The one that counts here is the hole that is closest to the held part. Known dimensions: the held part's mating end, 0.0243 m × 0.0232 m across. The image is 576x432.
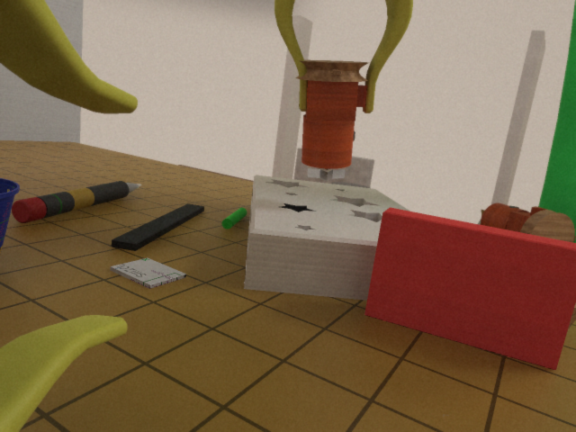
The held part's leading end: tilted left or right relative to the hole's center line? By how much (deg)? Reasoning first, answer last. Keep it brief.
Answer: Leading end at (325, 176)
50 mm back along its center line: (330, 98)
If it were straight, that would be at (336, 98)
The difference has a component of 6.8 px left
At about 1.59 px/mm, that's 6.8 / 1.59 = 4.3 mm
Its top leans asin(4.3 / 50) = 5° that way, so its leading end points right
Final answer: Right, 5°
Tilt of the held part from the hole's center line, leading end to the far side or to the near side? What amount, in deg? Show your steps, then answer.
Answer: If it were straight, the held part would be seen about 83° from end-on
It's seen about 74° from end-on
Its top leans 83 - 74 = 9° to the near side, so its leading end points to the far side
Final answer: Far side, 9°
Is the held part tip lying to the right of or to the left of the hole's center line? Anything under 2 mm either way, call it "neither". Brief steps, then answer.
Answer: Leading end at (325, 176), hole at (296, 207)
Gap along the axis ≈ 23.3 mm
Pushed straight in, it lands at (320, 210)
Its miss has a component of 24.0 px right
Scale that way ≈ 1.49 px/mm
Offset = 24.0 / 1.49 = 16.1 mm
Final answer: Right
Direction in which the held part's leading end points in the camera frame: [-0.03, 0.93, 0.36]
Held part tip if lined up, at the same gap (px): (301, 173)
